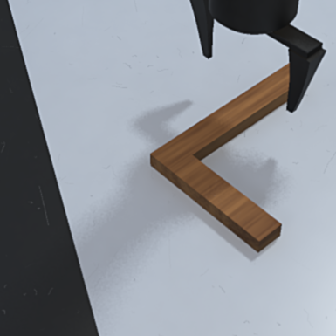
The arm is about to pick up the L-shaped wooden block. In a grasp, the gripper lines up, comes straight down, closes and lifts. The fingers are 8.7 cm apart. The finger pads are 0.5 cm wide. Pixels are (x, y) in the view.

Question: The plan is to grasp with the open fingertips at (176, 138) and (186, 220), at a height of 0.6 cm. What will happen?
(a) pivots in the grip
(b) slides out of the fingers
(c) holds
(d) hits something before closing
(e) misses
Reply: b
